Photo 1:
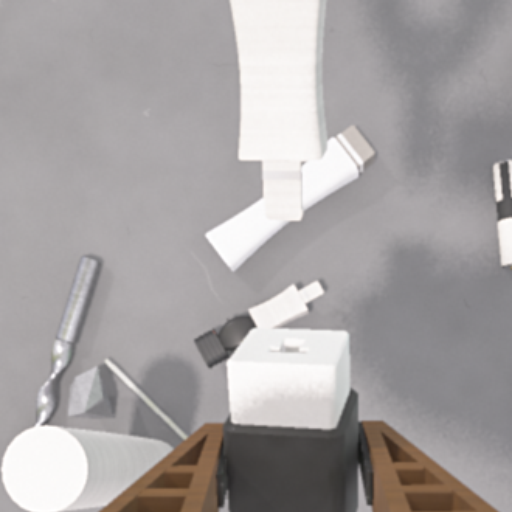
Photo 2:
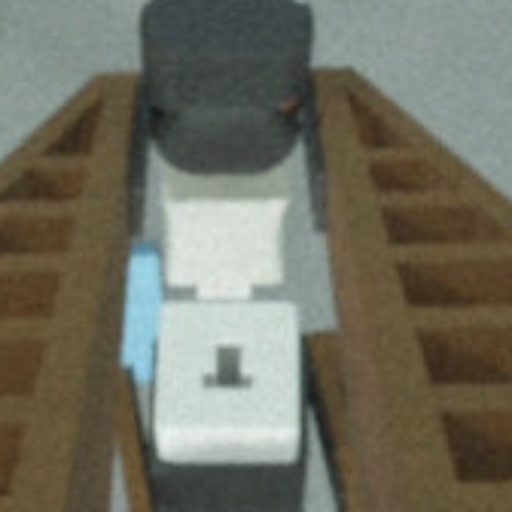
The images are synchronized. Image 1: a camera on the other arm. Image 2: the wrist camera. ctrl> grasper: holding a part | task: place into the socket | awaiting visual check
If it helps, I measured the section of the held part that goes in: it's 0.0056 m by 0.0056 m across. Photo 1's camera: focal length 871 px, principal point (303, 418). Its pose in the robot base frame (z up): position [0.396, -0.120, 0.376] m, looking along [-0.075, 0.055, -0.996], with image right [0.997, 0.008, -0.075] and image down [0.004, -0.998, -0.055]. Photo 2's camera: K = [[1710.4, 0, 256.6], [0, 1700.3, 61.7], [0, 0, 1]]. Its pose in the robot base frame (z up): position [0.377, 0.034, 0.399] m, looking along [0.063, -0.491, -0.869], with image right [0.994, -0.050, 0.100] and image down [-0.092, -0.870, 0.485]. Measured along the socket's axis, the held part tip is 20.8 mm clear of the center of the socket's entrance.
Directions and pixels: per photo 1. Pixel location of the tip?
(286, 215)
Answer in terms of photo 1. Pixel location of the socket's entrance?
(290, 345)
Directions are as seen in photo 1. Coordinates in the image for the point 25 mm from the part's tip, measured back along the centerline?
(280, 41)
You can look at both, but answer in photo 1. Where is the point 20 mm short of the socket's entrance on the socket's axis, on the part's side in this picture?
(286, 223)
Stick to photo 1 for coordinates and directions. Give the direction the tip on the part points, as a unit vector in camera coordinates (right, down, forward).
[0.02, 0.88, 0.48]
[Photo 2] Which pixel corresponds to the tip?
(223, 277)
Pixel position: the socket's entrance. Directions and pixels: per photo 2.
(228, 364)
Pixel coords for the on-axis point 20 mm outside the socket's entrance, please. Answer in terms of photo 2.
(226, 294)
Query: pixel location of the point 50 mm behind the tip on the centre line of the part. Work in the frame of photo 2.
(226, 64)
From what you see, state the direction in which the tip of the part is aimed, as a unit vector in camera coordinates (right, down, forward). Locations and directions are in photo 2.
[-0.02, 0.48, 0.88]
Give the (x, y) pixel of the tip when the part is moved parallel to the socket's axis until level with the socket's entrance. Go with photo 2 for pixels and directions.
(225, 351)
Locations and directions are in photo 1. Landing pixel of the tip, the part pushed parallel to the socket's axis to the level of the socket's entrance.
(290, 342)
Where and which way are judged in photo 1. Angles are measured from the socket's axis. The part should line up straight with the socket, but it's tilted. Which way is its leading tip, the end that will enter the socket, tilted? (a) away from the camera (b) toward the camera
a
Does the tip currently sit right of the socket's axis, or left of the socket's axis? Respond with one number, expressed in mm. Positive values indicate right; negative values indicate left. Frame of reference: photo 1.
0
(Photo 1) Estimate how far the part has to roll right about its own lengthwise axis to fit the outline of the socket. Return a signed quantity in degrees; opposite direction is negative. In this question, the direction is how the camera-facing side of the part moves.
-2
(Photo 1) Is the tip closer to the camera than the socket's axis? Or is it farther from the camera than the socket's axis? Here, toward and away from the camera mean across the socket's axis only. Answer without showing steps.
farther
